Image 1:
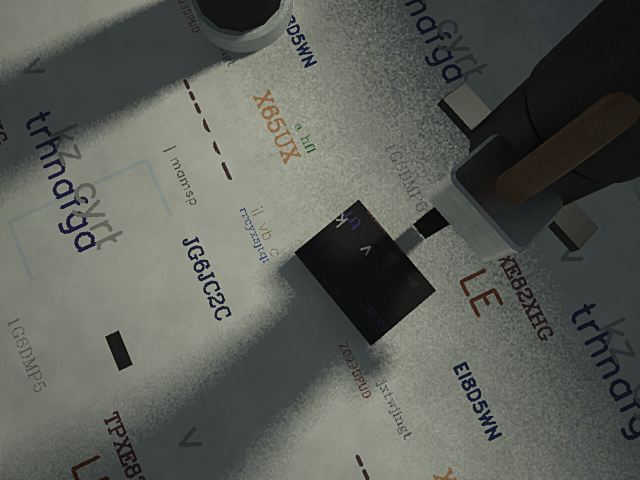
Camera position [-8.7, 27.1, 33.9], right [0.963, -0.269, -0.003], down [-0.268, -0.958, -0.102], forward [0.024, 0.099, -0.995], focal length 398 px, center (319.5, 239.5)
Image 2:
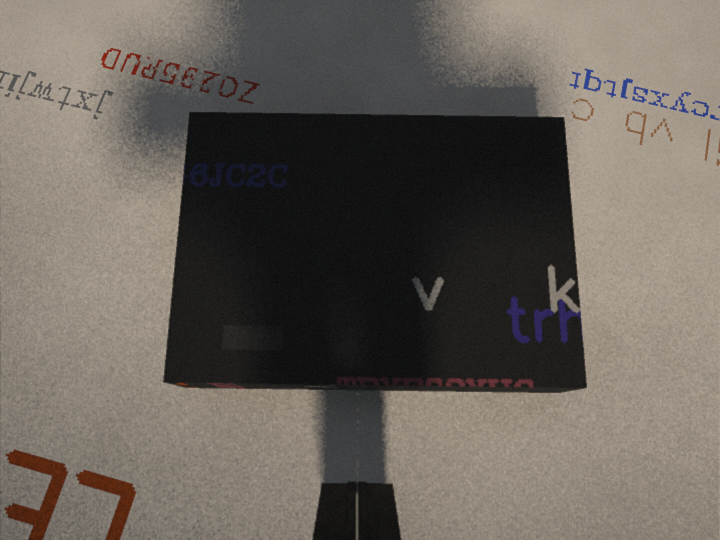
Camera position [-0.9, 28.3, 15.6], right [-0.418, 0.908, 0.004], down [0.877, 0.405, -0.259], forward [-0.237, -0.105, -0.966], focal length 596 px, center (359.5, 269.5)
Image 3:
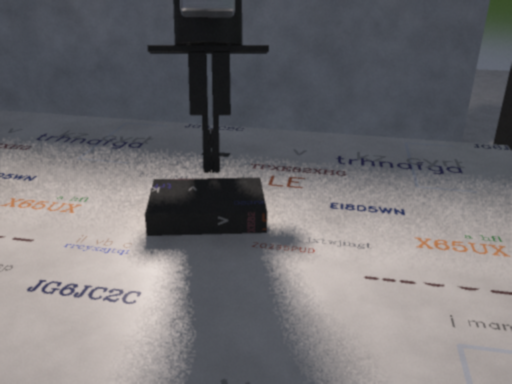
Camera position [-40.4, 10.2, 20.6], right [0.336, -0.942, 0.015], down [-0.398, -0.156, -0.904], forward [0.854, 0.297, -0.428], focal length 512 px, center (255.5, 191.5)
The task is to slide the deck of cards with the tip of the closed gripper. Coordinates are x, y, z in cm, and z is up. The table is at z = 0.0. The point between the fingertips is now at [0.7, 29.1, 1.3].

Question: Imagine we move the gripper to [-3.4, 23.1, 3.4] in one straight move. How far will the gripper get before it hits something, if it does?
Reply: All the way

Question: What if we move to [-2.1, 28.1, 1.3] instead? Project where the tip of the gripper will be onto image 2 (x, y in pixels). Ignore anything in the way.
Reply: [370, 381]
